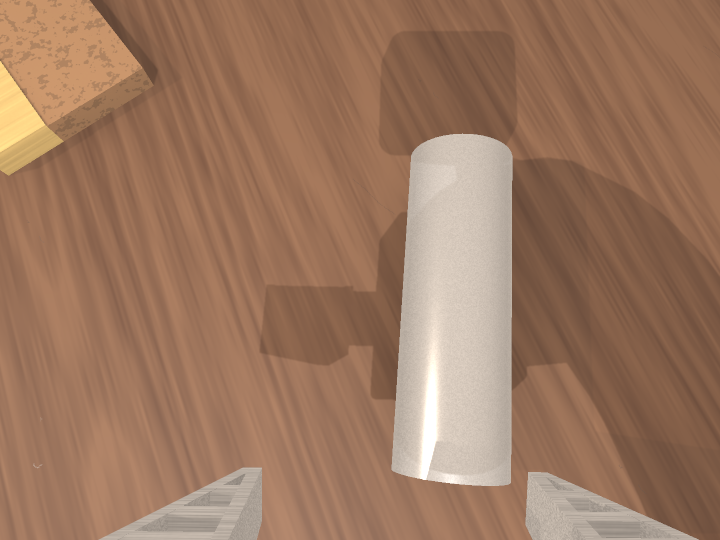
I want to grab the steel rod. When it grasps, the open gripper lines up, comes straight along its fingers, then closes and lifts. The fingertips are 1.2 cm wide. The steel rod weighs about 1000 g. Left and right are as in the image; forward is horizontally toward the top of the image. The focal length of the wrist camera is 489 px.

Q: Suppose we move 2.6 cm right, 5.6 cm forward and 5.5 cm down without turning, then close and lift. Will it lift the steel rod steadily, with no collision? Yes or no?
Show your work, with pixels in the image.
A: Open fingertips: (370, 297) and (533, 301)
Their height above the table: 1.8 cm
Way in: clear.
The fingers overlap it by 2.4 cm from their tips.
Width at the pads: 3.8 cm
Once gripped, the pads press on it about 5° from head-on.
Weight: about 1000 g
Center of mass: (455, 304)
The pads can hold that.
Answer: Yes
